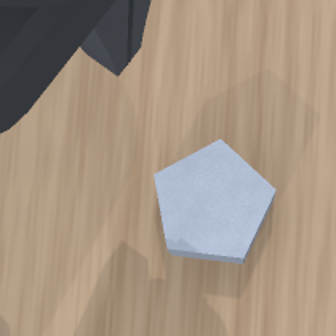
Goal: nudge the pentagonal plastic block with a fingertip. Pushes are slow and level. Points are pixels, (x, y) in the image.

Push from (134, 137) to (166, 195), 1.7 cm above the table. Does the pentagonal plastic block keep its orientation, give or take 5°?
No
